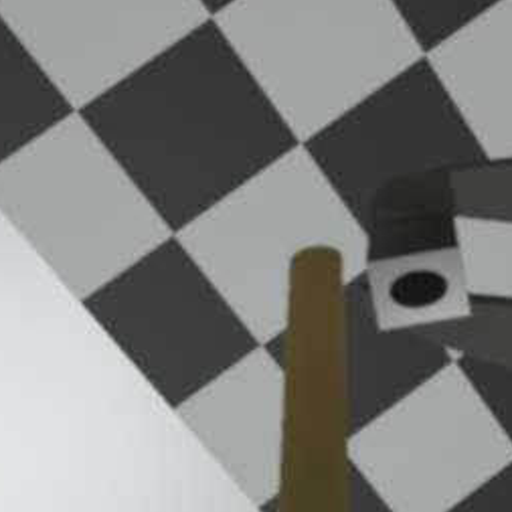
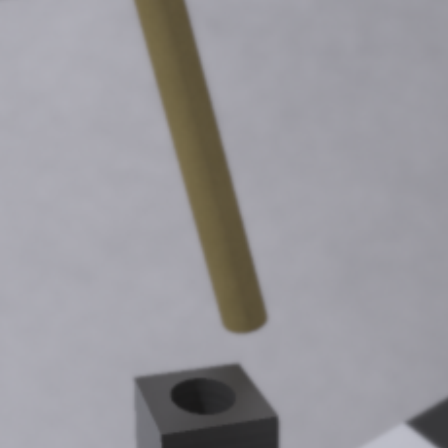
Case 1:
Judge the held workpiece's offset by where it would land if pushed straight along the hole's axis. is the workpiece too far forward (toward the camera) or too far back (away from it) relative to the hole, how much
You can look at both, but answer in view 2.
too far back, 16.8 mm
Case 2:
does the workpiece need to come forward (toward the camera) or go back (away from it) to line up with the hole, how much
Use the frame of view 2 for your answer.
forward, 16.8 mm
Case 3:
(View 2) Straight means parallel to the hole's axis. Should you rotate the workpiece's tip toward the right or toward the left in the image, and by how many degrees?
Toward the left, 13.1°
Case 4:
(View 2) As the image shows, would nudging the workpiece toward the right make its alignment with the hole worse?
Yes
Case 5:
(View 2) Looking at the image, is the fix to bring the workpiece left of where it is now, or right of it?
The fix is to bring it left.
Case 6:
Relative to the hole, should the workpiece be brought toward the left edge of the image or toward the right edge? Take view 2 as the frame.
It should be brought toward the left edge.
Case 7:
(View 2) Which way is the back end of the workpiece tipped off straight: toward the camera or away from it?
The back end is tipped toward the camera.
